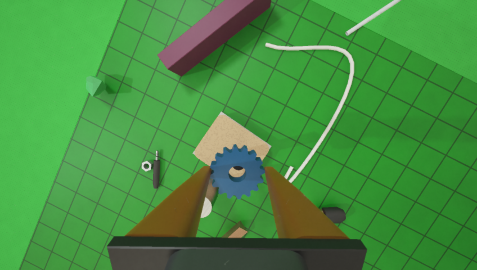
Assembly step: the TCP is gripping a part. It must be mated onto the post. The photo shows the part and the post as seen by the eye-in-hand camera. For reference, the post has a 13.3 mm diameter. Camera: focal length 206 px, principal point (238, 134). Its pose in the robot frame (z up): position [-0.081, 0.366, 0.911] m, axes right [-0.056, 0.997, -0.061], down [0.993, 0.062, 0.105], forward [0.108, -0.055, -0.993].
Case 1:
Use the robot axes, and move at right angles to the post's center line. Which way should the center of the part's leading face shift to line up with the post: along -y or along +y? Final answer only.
+y

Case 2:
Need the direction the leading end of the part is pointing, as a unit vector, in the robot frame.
[-0.11, -0.12, -0.99]

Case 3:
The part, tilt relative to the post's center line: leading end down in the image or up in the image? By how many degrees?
Up, 12°

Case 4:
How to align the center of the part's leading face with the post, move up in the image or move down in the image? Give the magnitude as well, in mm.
Up, 1 mm

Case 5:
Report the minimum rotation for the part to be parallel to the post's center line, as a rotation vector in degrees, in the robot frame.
[4, -12, 1]
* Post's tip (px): (238, 163)
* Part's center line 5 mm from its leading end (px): (237, 171)
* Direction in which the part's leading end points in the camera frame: [-0.06, -0.22, 0.97]

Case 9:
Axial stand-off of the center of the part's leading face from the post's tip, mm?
Unclear when looking along the axis: probably 13 to 34 mm. A side view would settle it.
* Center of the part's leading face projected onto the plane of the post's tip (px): (236, 164)
